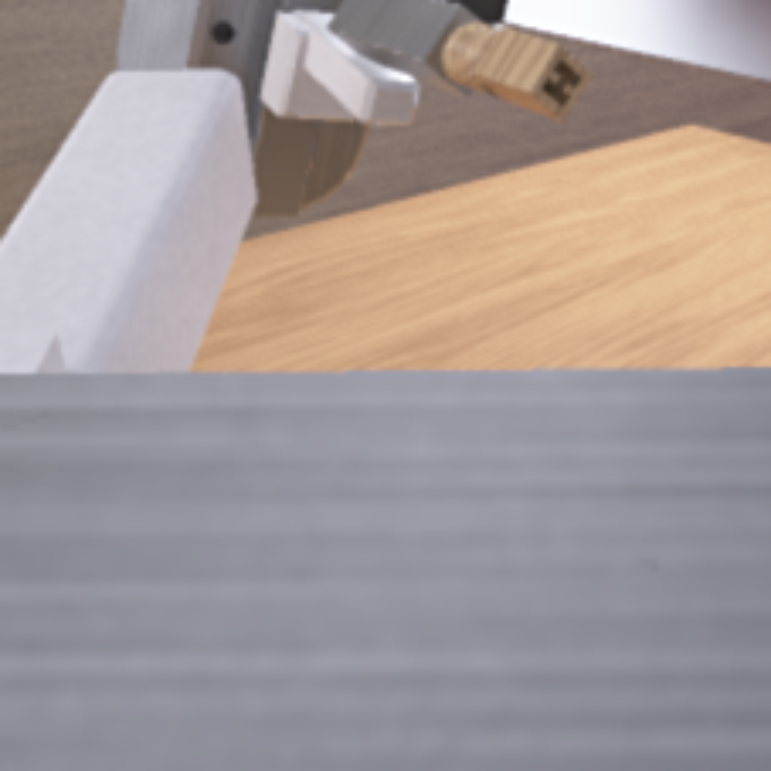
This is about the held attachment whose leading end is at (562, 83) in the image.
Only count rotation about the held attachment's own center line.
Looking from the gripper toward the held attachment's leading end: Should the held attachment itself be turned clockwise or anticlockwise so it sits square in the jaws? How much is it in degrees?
31° clockwise
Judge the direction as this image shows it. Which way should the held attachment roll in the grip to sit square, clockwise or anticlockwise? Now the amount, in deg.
31° anticlockwise
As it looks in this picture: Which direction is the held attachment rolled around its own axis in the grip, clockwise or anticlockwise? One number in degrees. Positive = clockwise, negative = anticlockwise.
+31
